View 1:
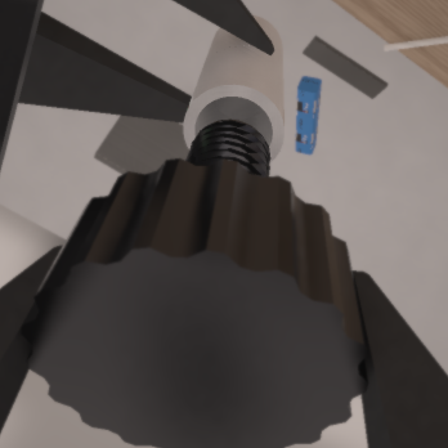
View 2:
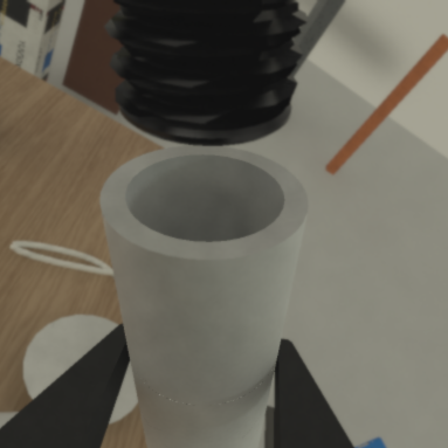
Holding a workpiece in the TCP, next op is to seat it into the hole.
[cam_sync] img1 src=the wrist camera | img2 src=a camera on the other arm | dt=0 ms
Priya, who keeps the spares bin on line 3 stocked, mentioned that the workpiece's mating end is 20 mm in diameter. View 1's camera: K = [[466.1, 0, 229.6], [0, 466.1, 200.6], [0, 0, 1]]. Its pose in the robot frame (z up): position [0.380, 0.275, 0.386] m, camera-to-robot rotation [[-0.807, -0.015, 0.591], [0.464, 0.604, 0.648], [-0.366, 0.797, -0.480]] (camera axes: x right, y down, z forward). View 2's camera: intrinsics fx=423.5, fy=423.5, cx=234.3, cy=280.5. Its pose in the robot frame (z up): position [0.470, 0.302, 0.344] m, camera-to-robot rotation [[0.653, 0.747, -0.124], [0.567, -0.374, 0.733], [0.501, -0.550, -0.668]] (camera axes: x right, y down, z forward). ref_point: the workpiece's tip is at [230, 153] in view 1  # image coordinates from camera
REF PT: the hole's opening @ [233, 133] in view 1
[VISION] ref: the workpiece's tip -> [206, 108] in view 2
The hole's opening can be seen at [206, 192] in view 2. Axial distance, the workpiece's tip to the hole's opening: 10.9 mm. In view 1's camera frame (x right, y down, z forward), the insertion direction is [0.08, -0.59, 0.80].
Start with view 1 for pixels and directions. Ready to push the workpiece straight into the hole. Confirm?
Yes. It's lined up and straight, so guide it straight in.
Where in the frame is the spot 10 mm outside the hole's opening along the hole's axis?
[230, 152]
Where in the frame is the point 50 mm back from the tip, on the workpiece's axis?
[203, 312]
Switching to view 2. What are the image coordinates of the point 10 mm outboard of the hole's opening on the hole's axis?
[206, 117]
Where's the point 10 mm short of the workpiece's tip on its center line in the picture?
[207, 6]
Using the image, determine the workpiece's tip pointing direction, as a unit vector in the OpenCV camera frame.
[-0.06, 0.72, 0.69]
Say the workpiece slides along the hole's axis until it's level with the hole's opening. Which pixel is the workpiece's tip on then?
[205, 192]
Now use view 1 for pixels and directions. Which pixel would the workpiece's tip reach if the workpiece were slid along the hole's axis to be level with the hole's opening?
[233, 132]
